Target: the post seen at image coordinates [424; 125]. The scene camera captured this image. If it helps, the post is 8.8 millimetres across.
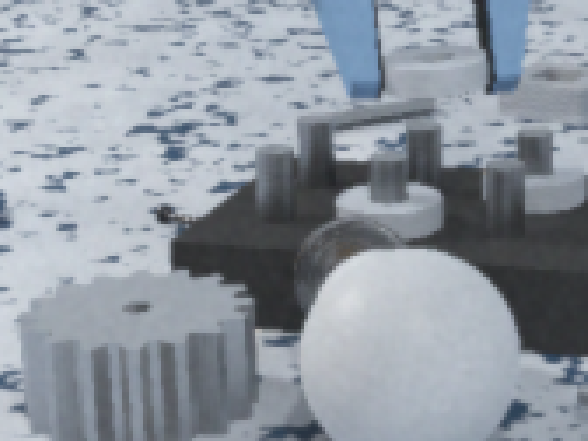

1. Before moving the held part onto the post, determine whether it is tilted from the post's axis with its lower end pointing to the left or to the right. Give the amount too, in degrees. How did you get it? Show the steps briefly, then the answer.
Lower end at (436, 85)
10 mm back along its center line: (432, 43)
If it were straight, that would be at (435, 43)
The difference has a component of 2.3 px to the left
At about 4.4 px/mm, that's 2.3 / 4.4 = 0.5 mm
Its upper end leans asin(0.5 / 10) = 3° that way, so its lower end points to the right
Answer: Right, 3°

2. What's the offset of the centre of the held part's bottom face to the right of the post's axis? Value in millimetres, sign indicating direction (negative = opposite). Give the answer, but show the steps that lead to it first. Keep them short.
Lower end at (436, 85), post at (424, 125)
Gap along the axis ≈ 15.8 mm
Pushed straight on, it lands at (437, 151)
Its miss has a component of 12.8 px to the right
Scale that way ≈ 4.23 px/mm
Offset = 12.8 / 4.23 = 3.0 mm
Answer: 3.0

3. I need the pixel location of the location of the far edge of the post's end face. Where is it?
(423, 120)

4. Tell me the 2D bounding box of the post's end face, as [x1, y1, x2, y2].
[405, 120, 442, 130]

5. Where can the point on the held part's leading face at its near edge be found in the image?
(436, 99)

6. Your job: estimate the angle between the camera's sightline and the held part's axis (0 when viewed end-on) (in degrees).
75°

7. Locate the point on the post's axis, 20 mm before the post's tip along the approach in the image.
(422, 44)

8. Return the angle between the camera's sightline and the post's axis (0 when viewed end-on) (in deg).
75°

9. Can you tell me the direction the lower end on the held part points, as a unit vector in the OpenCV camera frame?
[0.05, 0.96, 0.29]
